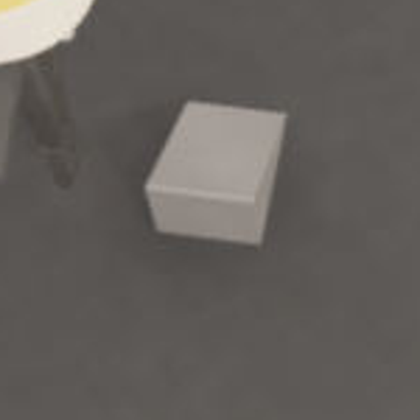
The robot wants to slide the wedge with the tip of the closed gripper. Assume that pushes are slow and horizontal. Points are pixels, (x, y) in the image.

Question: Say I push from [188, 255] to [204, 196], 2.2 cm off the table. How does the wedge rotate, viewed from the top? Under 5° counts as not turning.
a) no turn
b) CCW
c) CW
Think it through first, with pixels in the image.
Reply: In the image, it goes mostly up.
The center of mass is at [216, 176]. Projected to the push's height, it's at [214, 164].
The push's line passes through the center of mass.
Pushing up, through the center of mass, slides it with almost no turn.
Answer: a
